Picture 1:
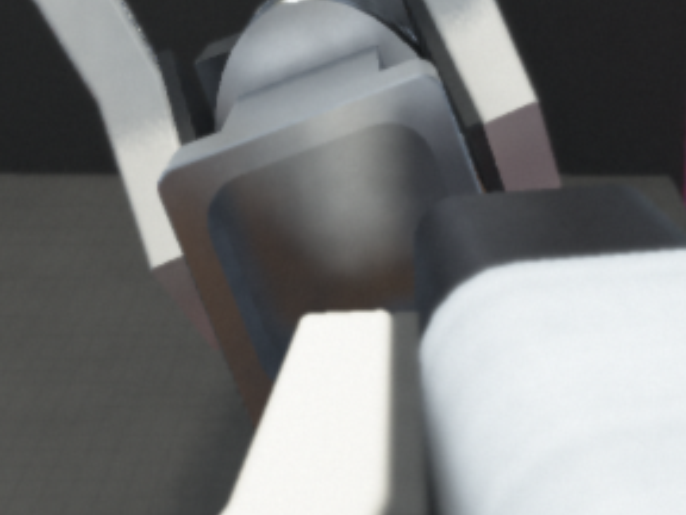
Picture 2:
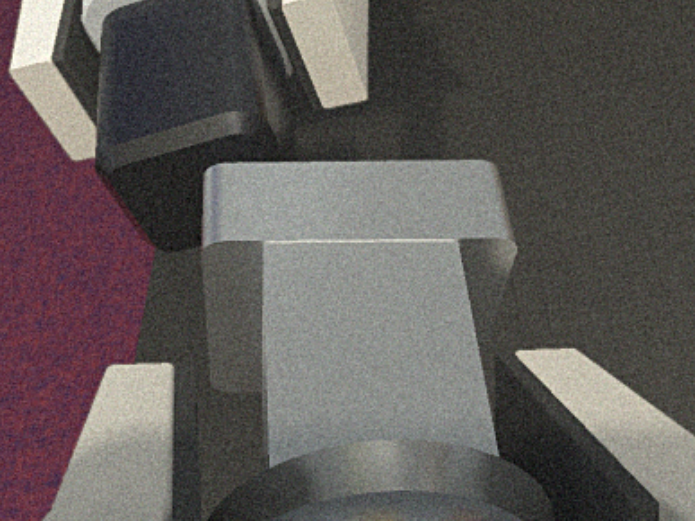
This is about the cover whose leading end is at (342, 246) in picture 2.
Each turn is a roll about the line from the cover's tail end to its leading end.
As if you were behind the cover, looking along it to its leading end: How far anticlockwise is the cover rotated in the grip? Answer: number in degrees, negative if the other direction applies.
+2
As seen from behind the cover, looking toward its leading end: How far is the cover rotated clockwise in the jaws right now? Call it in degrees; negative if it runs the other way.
-2
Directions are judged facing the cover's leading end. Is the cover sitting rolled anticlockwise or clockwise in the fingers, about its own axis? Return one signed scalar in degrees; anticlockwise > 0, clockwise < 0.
-2
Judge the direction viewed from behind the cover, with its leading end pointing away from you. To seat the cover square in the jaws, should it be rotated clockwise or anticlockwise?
clockwise
